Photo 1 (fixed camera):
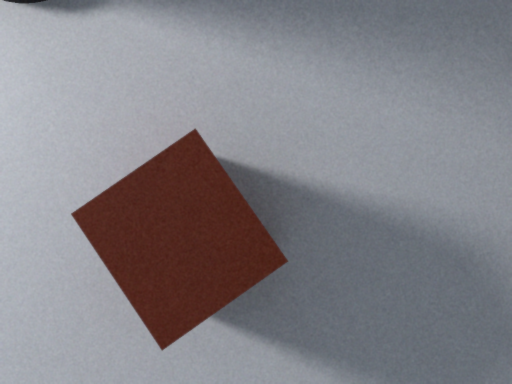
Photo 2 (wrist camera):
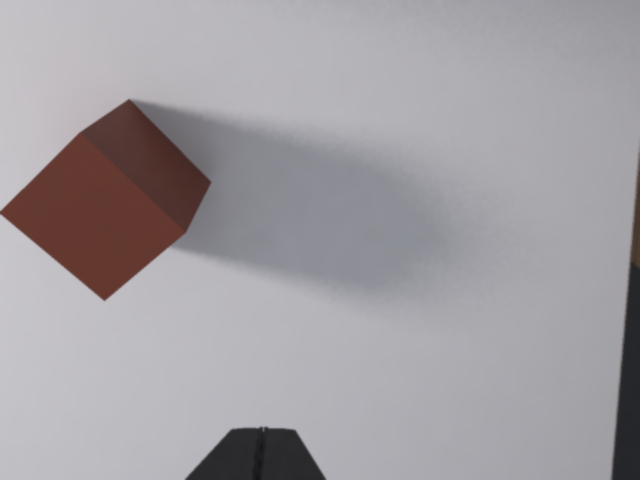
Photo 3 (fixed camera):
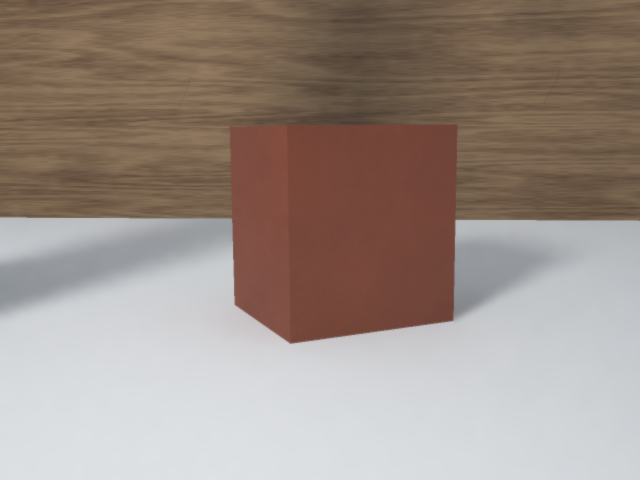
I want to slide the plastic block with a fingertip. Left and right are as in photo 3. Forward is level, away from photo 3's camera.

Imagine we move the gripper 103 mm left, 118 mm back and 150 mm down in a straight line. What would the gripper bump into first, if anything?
Nothing
